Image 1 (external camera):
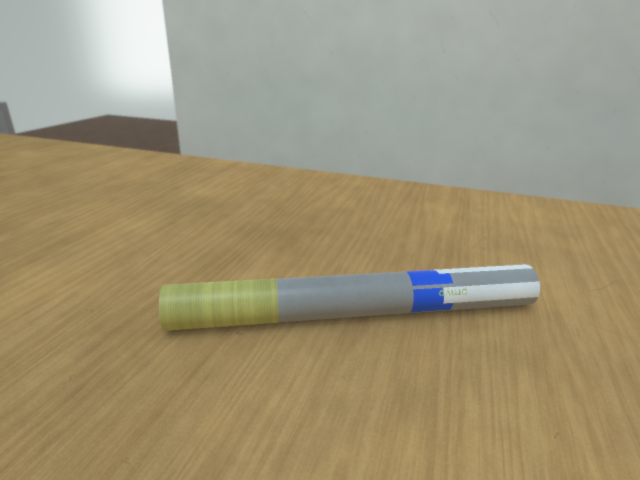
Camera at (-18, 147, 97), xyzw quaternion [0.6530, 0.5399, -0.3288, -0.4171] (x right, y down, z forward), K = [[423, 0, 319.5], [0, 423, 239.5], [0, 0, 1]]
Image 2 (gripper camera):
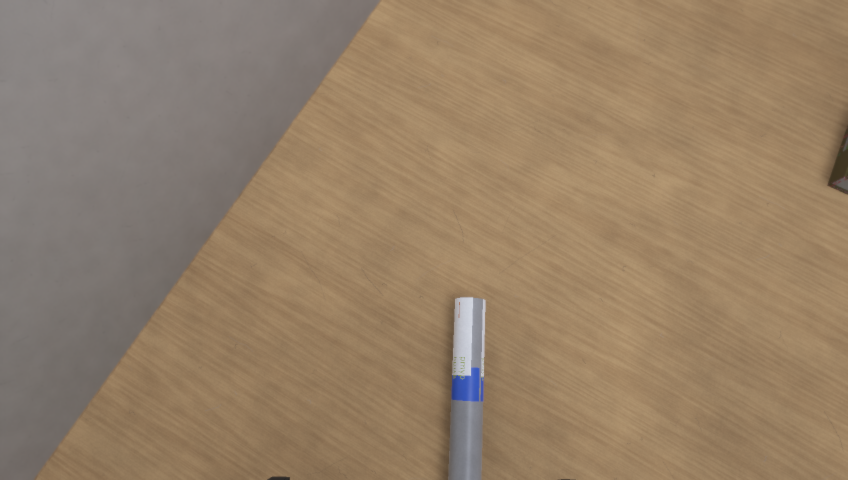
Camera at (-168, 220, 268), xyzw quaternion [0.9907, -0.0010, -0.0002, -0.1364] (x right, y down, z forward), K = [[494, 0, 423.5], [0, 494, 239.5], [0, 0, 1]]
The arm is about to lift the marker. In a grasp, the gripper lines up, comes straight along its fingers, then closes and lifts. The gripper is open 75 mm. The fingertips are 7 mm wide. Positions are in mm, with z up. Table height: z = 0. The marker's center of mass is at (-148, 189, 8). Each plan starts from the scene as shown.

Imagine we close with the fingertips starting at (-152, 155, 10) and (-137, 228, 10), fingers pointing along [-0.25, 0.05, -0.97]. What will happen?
A finger hits the marker on the way in.

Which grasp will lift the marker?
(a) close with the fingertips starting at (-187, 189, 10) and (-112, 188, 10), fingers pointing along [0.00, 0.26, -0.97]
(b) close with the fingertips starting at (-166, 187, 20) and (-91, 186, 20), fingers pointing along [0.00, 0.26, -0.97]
(a)

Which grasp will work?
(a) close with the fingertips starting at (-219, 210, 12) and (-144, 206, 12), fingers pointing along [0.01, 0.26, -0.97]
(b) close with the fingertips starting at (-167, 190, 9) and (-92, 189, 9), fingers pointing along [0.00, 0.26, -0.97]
(b)
